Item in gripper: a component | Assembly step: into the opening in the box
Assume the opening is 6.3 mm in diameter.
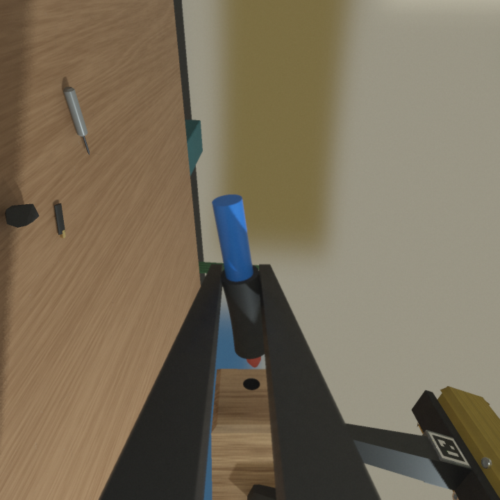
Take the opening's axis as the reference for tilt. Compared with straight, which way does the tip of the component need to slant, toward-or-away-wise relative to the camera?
Toward the camera
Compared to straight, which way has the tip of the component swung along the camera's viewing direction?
Away from the camera
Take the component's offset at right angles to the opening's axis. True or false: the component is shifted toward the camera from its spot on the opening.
False
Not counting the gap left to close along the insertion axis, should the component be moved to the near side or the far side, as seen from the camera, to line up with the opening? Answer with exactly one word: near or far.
near
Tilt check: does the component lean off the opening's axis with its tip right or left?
right
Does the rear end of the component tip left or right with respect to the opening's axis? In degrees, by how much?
left, 9°
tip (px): (254, 365)
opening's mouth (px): (251, 384)
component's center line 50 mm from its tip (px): (235, 249)
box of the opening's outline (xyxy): [243, 378, 259, 389]
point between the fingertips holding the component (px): (240, 272)
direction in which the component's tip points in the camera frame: [0.13, 0.87, 0.48]
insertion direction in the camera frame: [-0.03, 0.92, 0.38]
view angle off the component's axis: 45°
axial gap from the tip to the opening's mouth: 6.8 mm
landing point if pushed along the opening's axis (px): (254, 379)
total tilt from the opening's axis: 11°
